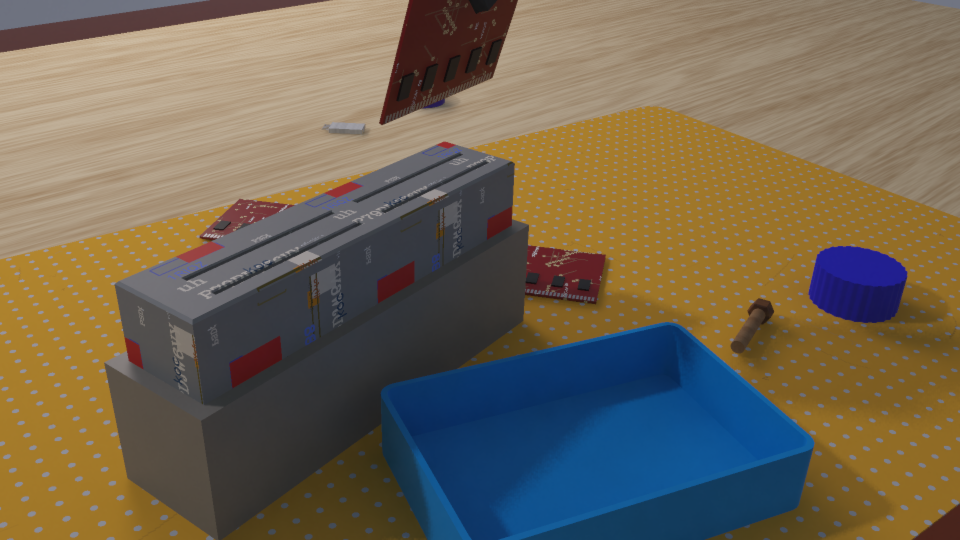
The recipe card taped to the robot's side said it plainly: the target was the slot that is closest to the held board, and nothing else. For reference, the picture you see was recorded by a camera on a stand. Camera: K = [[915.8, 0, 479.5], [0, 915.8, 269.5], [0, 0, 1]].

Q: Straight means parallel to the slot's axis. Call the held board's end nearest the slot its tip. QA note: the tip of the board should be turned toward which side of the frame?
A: Right

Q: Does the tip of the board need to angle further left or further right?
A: Further right

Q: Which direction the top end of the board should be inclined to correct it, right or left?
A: It should be inclined to the left.

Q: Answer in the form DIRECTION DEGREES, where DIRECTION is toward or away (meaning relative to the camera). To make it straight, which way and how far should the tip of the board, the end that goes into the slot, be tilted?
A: toward 14.1
